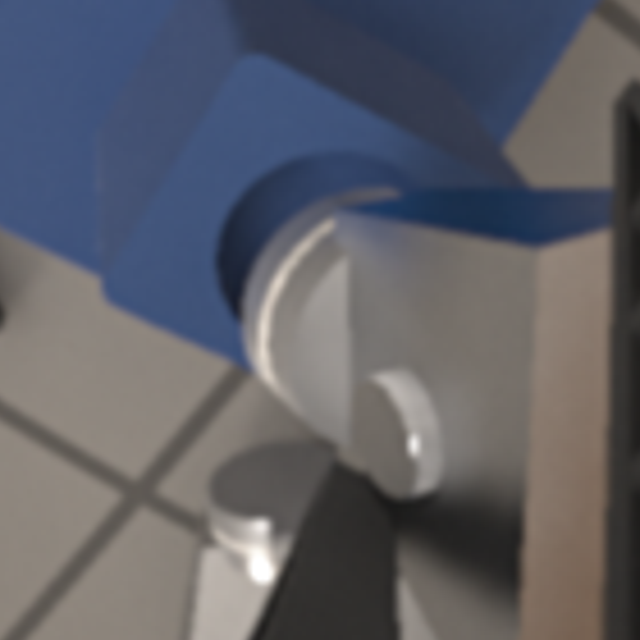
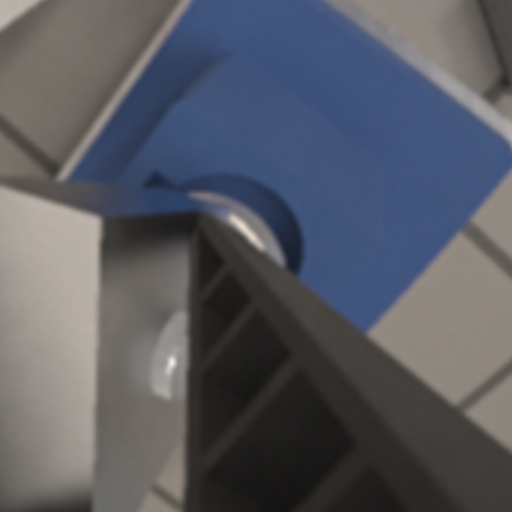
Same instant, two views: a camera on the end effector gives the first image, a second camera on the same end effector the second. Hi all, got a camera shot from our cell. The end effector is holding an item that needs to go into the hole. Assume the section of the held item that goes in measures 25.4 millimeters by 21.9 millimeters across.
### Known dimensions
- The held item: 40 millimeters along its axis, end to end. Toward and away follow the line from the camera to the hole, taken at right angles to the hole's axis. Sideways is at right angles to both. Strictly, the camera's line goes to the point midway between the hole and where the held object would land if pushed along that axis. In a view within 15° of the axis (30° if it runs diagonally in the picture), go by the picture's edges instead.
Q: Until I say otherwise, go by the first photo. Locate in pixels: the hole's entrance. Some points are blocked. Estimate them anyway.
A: (331, 258)

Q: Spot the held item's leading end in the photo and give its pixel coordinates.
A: (346, 295)

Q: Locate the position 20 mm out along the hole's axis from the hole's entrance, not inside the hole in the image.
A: (374, 361)

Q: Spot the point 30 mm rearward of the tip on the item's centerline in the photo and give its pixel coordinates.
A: (546, 446)

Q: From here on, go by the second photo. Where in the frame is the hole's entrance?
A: (225, 247)

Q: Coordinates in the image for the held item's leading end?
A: (215, 267)

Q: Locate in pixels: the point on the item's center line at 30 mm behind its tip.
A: (79, 360)

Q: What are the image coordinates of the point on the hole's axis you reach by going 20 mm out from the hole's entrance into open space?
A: (197, 308)

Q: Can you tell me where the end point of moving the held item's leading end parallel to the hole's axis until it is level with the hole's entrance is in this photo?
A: (225, 246)

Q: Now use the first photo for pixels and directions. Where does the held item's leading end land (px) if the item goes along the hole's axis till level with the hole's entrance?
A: (331, 259)

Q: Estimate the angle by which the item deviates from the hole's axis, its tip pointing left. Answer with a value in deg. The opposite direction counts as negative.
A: 18

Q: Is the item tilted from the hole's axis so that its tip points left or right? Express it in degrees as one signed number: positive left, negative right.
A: 18

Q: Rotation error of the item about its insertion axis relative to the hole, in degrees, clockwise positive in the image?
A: -32

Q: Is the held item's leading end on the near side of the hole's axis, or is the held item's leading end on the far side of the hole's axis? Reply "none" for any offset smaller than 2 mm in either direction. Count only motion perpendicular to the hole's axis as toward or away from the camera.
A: none

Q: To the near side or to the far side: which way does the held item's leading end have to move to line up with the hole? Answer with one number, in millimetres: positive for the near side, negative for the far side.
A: 0
